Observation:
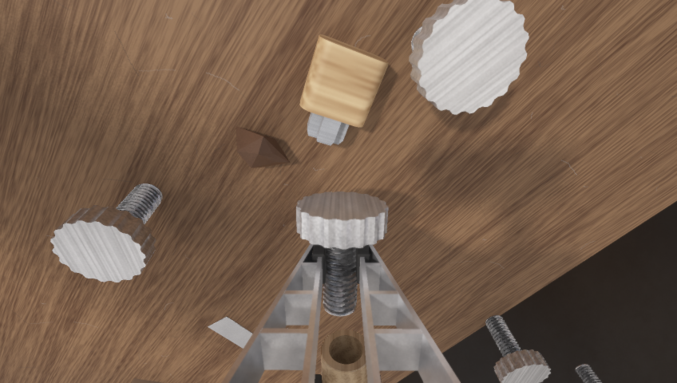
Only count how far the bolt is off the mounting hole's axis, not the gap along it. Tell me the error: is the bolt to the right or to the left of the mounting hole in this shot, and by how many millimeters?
To the left, 3.0 millimeters

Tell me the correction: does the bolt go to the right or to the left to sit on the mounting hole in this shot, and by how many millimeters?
To the right, 3.0 millimeters

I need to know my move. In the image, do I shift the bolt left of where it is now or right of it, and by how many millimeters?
Right of it, 3.0 mm

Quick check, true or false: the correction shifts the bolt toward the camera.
True

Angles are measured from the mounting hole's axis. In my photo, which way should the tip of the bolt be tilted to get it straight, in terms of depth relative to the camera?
Away from the camera

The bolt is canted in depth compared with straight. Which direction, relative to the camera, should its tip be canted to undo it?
Away from the camera
